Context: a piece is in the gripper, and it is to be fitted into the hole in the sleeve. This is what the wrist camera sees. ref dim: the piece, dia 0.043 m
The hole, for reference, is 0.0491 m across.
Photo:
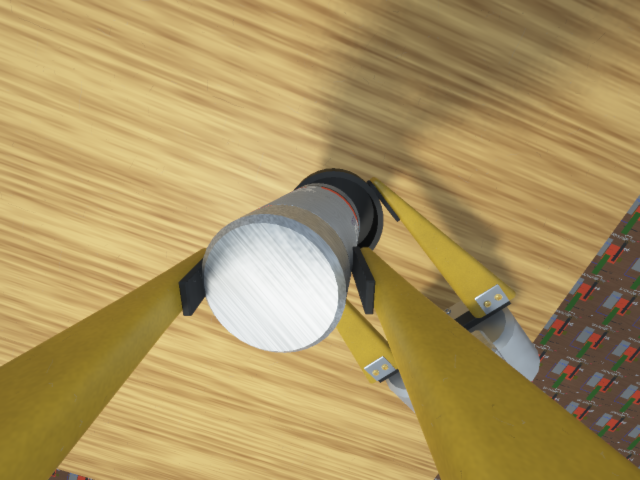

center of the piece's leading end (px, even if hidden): (319, 223)
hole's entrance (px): (332, 222)
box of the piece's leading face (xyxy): [284, 186, 356, 258]
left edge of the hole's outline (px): (288, 222)
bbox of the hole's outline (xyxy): [288, 177, 378, 264]
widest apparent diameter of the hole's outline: 90 px
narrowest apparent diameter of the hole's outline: 87 px
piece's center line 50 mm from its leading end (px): (295, 255)
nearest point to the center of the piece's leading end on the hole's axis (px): (332, 224)
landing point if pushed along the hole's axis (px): (319, 221)
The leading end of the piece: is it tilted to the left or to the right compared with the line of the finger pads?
right
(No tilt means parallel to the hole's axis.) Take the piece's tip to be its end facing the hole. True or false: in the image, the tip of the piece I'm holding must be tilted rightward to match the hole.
False
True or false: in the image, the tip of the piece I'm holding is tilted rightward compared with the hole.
True
